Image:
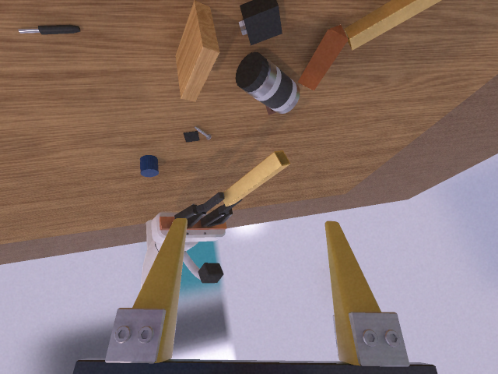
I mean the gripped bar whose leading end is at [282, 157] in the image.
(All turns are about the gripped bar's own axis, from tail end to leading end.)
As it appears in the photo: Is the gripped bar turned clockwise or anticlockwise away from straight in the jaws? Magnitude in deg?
19° anticlockwise

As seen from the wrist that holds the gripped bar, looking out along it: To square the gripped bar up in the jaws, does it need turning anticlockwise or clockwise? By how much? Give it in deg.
19° anticlockwise

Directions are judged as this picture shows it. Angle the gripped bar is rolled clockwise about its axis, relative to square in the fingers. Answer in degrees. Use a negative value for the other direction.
-19
